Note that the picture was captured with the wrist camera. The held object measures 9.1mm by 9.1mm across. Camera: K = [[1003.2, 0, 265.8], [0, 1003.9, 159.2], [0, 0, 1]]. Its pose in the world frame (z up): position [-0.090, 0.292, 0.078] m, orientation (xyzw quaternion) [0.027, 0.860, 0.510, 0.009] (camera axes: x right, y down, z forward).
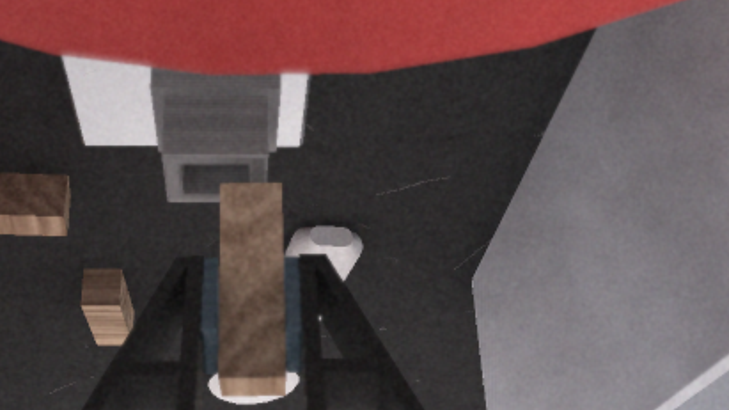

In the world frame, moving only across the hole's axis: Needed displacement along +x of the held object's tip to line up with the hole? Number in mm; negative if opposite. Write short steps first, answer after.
Move right ≈ -5.5 mm, along [-1.00, 0.09, 0.00]
Move farther from the camera ≈ 0.2 mm, along [0.09, 1.00, 0.00]
x: -5.5 × -1.0 + 0.2 × 0.09 = 5.5 mm
Answer: 5.5

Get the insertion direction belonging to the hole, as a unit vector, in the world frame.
[0.00, 0.00, -1.00]

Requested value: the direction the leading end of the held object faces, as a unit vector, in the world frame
[0.00, 0.00, -1.00]

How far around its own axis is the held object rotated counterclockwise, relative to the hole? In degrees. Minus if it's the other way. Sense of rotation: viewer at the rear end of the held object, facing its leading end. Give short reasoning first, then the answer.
Across its leading end, its midline runs from [221, 197] to [281, 196]
Matched to the hole, that would run from [221, 196] to [281, 196]
So it's rolled about 2° counterclockwise
Answer: 2

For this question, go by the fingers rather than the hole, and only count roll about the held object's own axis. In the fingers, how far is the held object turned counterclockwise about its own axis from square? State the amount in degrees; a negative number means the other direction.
0

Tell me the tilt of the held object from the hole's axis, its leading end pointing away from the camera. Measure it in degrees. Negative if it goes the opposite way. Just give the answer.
0
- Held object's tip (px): [251, 196]
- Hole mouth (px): [215, 181]
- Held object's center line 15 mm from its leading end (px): [252, 289]
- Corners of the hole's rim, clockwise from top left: [180, 165], [250, 165], [249, 196], [183, 196]
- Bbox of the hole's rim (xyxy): [180, 165, 250, 196]
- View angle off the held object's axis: 63°
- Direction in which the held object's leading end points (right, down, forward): [-0.01, -0.88, 0.48]
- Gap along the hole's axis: 2.7 mm
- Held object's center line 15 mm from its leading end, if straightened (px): [252, 289]
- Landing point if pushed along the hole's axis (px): [251, 180]
